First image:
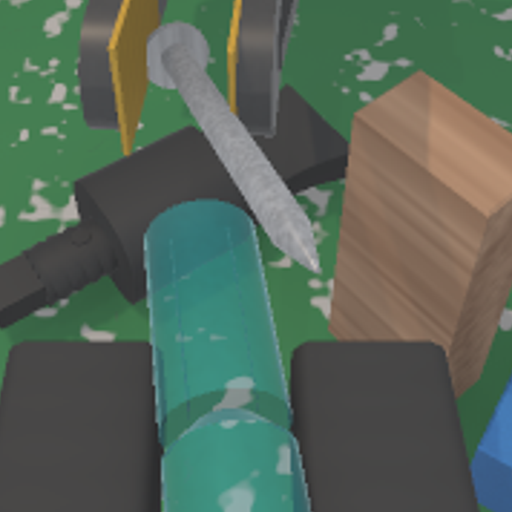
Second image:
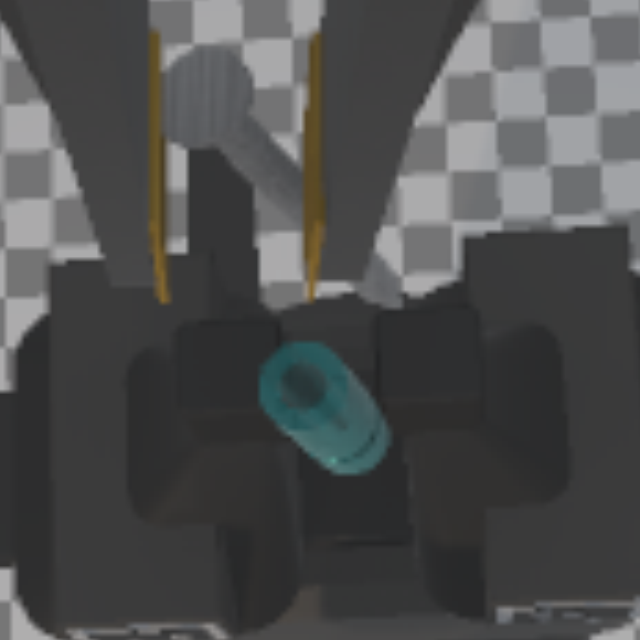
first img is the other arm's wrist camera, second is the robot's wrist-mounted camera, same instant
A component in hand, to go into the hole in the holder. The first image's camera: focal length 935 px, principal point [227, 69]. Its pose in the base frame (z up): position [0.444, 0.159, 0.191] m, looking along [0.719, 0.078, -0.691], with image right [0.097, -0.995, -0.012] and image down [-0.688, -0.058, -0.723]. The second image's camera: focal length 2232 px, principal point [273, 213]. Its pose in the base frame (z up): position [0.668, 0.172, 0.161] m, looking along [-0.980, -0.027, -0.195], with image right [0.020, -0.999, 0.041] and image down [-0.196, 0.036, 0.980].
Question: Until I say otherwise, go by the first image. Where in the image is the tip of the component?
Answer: [317, 271]
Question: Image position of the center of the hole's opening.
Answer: [200, 239]
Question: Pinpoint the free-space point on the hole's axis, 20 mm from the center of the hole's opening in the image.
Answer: [175, 61]
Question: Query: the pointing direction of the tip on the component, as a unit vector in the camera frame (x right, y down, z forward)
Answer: [0.32, 0.43, -0.84]
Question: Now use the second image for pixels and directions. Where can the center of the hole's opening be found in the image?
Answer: [303, 386]
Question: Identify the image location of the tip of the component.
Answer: [400, 307]
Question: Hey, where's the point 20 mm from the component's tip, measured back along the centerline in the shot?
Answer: [305, 206]
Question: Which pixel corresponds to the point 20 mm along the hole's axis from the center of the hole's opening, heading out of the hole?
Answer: [251, 333]
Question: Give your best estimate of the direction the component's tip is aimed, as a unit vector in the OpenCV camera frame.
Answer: [0.41, 0.42, 0.81]
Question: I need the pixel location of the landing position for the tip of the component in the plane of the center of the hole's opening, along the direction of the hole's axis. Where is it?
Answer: [401, 309]
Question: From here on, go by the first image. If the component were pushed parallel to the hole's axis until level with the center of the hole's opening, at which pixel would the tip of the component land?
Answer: [319, 280]
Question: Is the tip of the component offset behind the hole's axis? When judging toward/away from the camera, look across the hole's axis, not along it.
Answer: Yes
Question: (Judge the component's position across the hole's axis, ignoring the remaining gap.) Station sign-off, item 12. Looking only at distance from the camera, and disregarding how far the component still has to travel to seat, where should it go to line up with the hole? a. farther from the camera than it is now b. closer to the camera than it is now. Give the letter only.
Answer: b
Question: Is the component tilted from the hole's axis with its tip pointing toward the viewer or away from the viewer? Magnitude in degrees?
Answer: 9° toward
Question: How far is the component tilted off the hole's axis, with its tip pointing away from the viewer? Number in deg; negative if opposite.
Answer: -9
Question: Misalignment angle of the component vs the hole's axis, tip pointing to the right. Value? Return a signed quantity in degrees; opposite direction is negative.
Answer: 13
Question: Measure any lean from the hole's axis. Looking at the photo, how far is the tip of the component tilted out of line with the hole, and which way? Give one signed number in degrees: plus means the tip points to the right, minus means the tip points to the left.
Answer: 13°
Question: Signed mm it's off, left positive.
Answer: -7.7 mm
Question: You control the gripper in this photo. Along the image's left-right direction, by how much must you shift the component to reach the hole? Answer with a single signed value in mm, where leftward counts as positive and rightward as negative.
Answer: +7.7 mm
